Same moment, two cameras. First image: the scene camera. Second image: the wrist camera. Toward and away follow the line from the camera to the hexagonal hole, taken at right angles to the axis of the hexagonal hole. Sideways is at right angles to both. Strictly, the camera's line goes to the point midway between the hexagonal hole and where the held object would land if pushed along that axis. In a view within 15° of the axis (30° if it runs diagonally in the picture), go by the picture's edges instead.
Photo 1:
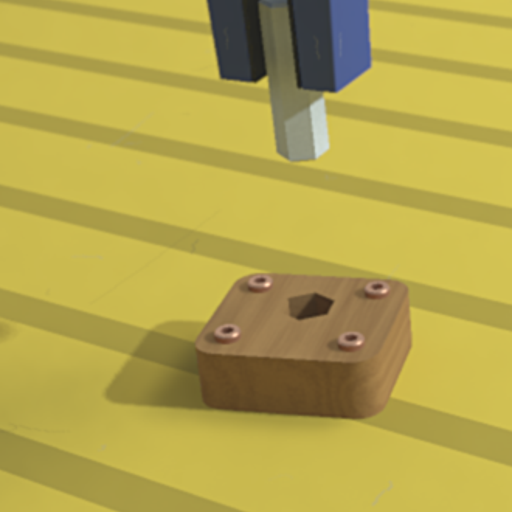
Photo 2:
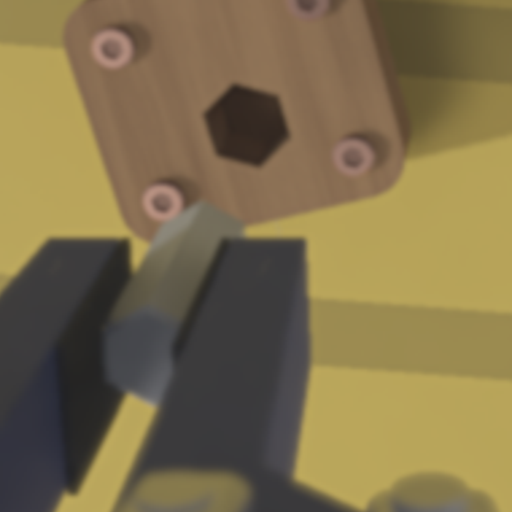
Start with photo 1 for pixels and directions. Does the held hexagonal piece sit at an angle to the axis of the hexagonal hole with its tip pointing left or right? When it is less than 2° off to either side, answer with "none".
none
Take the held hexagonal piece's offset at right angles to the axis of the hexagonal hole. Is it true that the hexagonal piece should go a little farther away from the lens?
No
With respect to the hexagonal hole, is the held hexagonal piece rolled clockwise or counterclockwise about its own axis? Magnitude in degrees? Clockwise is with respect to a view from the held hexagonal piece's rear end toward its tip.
14° clockwise
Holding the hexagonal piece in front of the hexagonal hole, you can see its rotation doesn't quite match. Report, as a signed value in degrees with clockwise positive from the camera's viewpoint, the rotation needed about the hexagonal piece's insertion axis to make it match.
-14 degrees
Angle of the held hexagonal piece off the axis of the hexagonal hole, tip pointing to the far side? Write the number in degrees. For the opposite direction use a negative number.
1
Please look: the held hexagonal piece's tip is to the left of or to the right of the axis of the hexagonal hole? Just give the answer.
Right
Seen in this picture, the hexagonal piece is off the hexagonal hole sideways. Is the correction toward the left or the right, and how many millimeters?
Toward the left, 1.9 mm
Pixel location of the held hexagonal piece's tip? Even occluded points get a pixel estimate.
x=303, y=153
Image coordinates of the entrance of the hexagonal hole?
x=307, y=306
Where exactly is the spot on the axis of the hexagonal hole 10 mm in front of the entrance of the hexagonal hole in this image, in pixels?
x=302, y=256
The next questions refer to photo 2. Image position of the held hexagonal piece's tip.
x=206, y=243
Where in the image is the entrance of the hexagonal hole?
x=246, y=125
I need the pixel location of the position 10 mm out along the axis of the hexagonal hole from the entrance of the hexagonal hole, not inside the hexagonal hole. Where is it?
x=233, y=152
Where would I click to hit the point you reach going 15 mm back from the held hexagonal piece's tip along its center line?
x=179, y=298
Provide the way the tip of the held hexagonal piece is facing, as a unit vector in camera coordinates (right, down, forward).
[0.00, -0.31, 0.95]
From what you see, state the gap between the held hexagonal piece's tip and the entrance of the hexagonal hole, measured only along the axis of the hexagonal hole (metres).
0.0285
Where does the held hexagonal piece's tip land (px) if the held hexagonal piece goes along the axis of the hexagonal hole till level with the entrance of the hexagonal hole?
x=249, y=156
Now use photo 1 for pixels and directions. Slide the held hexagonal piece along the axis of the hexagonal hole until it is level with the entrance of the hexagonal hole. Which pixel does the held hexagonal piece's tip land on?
x=316, y=297
